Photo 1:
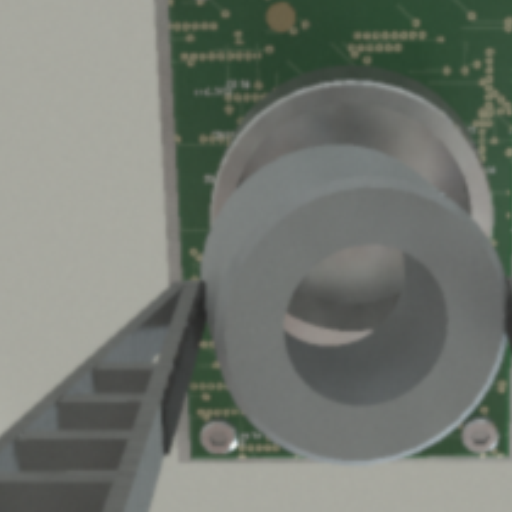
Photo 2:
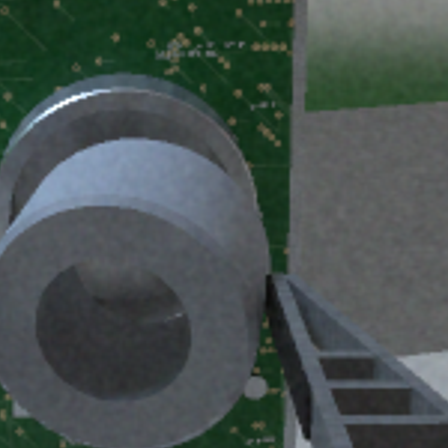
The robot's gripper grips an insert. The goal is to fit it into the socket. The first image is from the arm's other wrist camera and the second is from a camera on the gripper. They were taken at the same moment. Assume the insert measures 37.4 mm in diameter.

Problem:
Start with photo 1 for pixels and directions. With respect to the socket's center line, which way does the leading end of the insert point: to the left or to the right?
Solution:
left
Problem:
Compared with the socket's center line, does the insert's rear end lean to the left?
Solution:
no
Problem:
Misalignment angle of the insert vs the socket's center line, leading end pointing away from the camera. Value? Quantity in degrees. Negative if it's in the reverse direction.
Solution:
5
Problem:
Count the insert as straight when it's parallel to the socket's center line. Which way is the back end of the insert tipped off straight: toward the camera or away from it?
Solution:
The back end is tipped toward the camera.
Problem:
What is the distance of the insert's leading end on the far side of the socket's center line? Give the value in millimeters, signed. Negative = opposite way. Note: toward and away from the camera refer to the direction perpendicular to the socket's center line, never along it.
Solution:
1.1
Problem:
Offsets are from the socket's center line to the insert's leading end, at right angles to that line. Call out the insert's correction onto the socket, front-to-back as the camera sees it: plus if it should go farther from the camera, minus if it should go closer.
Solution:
-1.1 mm
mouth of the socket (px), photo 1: (351, 220)
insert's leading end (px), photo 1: (333, 275)
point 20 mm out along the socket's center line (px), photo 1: (352, 264)
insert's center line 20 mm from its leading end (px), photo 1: (361, 318)
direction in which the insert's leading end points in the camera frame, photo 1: [-0.17, -0.17, 0.97]
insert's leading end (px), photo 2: (142, 259)
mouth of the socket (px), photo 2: (123, 220)
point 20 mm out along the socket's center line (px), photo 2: (124, 261)
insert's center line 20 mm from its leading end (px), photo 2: (116, 320)
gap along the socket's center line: 21.7 mm
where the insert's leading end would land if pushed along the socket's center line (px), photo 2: (139, 214)
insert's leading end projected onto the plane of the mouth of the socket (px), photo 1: (334, 226)
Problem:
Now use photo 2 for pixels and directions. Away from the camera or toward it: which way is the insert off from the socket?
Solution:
toward
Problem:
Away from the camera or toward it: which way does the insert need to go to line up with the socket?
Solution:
away
